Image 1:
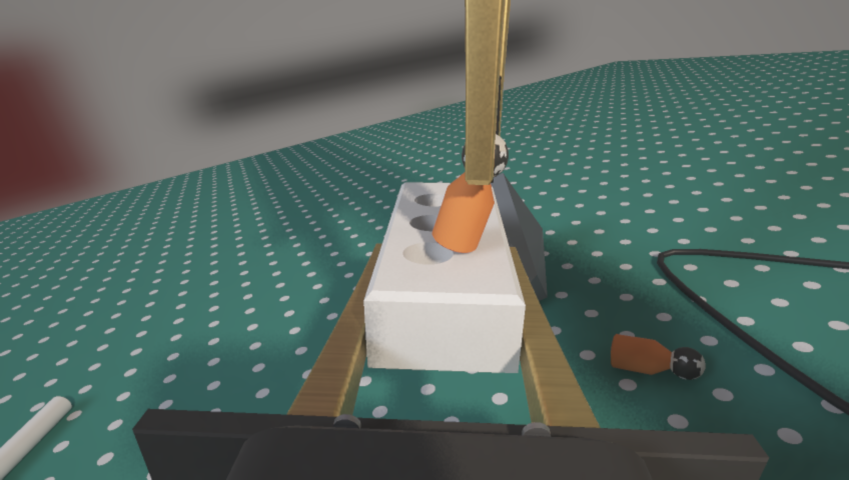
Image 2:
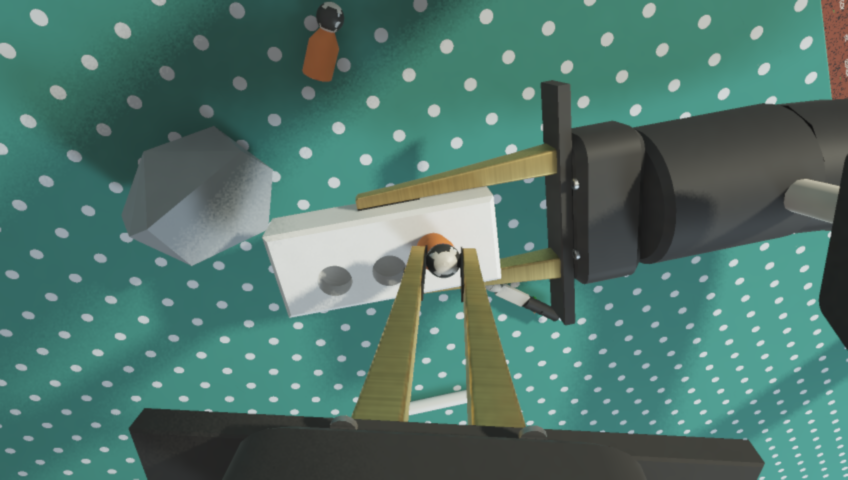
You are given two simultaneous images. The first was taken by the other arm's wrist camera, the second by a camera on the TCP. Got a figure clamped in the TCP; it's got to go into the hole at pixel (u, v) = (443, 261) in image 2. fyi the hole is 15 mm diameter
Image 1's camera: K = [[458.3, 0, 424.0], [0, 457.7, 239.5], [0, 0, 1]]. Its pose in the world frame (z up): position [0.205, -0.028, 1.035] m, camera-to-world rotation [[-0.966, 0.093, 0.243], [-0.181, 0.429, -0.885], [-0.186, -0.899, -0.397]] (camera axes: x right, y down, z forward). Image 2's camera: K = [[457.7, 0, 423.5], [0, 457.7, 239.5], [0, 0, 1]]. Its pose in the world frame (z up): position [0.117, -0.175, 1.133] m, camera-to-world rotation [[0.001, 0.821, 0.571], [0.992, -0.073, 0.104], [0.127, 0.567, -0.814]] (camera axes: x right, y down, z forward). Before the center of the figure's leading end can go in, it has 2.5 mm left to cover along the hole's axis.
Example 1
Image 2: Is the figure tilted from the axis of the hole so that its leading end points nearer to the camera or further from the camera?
Further
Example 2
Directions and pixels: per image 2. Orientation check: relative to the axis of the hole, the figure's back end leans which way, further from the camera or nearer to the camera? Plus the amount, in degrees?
15 degrees nearer
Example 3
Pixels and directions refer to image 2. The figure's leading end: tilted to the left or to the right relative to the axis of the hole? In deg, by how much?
6 degrees left
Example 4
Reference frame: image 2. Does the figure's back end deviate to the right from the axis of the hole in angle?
Yes
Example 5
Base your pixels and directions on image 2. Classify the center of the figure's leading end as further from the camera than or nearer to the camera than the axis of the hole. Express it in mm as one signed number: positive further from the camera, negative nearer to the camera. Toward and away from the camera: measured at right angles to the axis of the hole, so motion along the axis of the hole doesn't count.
-8.1
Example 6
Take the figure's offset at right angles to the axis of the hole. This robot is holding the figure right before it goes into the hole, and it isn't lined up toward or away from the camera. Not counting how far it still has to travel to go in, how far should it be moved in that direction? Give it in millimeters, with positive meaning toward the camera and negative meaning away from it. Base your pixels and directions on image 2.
-8.1 mm
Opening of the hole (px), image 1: [428, 253]
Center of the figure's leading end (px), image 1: [454, 240]
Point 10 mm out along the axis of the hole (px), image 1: [428, 221]
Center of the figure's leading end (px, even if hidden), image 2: [433, 249]
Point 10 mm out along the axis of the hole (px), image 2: [447, 271]
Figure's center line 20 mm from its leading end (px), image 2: [440, 257]
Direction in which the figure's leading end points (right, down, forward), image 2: [-0.12, -0.13, 0.98]
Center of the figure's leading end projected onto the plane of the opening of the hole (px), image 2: [432, 246]
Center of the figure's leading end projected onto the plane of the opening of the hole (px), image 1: [454, 248]
